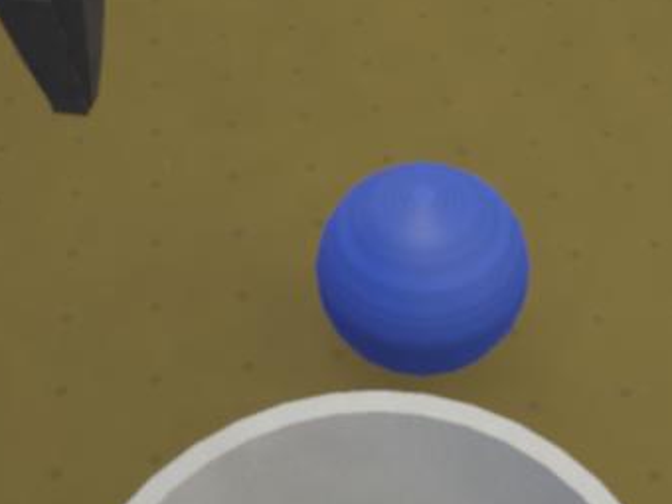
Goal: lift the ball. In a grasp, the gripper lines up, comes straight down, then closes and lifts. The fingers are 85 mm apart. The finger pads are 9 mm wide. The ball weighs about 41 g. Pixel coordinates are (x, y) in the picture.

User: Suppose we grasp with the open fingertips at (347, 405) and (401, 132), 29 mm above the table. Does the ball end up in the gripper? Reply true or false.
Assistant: true
